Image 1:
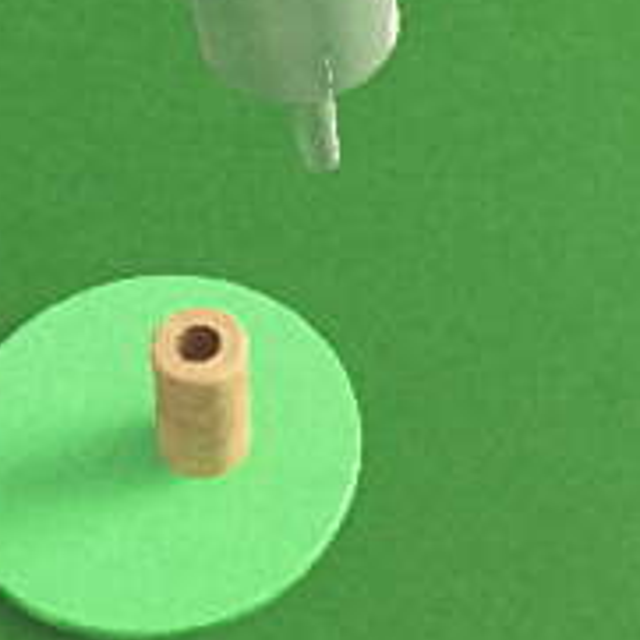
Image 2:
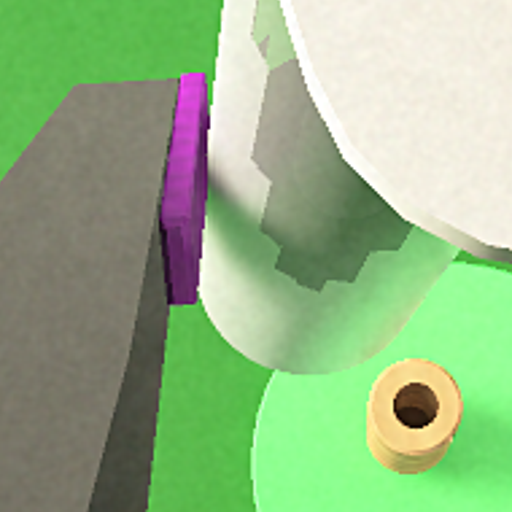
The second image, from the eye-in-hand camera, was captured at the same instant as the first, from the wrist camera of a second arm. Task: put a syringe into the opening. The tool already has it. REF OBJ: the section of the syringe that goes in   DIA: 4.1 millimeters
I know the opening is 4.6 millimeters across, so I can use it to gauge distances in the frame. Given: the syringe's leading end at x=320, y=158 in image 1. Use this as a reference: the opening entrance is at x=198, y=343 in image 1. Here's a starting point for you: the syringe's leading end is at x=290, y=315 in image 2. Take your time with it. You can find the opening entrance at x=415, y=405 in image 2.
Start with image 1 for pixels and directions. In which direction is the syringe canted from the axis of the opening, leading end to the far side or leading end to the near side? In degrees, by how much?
3° to the far side
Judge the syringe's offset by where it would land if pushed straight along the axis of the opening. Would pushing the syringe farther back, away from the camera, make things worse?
Yes
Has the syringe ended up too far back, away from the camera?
Yes
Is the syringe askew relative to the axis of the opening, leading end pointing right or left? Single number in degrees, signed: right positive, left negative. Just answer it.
6
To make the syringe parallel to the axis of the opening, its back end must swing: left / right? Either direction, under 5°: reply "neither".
right
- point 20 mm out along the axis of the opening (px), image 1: x=189, y=214
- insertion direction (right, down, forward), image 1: [-0.05, 0.73, 0.68]
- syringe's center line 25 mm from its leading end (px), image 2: x=321, y=235
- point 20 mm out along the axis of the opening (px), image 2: x=425, y=369
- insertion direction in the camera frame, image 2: [-0.10, 0.38, 0.92]
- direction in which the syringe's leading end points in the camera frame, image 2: [-0.22, 0.38, 0.90]
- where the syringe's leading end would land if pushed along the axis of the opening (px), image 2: x=299, y=369
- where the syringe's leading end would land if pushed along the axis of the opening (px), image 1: x=319, y=324
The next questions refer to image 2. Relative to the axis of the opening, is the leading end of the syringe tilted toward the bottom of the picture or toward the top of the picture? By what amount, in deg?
1° down
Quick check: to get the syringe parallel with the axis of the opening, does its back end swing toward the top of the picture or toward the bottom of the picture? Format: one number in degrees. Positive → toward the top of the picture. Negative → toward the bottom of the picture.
-1
